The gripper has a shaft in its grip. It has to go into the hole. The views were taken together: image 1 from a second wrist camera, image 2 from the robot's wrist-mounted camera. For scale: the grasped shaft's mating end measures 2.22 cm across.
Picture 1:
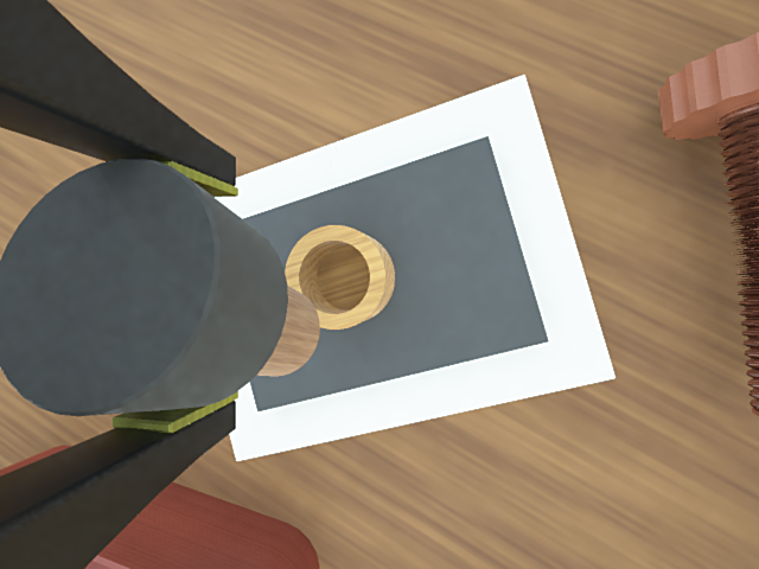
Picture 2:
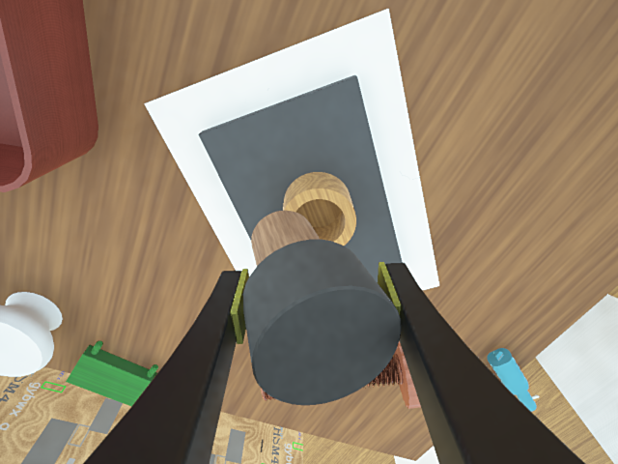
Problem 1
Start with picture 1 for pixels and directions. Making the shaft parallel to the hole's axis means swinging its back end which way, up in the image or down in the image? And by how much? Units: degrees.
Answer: down, 14°
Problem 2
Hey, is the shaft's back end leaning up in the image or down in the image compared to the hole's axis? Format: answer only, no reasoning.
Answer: up
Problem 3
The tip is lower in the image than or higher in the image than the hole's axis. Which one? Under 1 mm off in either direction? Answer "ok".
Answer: lower
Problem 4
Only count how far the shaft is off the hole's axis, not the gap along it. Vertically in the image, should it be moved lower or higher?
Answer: Higher
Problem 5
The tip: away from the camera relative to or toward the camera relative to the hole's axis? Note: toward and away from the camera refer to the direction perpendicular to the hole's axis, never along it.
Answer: away
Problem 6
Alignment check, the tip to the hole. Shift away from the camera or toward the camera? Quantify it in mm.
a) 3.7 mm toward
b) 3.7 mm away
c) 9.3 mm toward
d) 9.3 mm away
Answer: c
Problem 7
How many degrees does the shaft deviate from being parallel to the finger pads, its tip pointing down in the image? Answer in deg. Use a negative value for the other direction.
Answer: 14
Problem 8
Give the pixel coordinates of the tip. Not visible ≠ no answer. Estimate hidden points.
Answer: [281, 332]
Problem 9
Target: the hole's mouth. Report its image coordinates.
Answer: [333, 277]
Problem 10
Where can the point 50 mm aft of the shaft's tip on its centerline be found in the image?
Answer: [127, 285]
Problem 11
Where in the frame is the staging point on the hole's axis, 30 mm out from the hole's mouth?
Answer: [296, 276]
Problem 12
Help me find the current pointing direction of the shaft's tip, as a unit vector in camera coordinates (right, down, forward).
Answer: [0.20, 0.24, 0.95]
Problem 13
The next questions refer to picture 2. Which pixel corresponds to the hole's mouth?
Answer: [318, 223]
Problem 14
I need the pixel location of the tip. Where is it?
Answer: [281, 236]
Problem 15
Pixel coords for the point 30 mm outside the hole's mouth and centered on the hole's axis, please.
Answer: [322, 263]
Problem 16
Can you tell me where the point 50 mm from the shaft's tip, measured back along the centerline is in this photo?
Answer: [324, 335]
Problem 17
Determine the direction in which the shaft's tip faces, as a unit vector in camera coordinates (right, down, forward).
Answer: [-0.26, -0.44, 0.86]
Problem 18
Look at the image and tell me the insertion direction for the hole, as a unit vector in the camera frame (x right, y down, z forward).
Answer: [-0.02, -0.49, 0.87]
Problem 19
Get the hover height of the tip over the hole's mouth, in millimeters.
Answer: 22.3 mm
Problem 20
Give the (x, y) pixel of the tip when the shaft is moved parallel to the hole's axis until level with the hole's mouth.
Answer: [284, 209]
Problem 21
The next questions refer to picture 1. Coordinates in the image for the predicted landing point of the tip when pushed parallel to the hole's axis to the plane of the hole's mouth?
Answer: [311, 322]
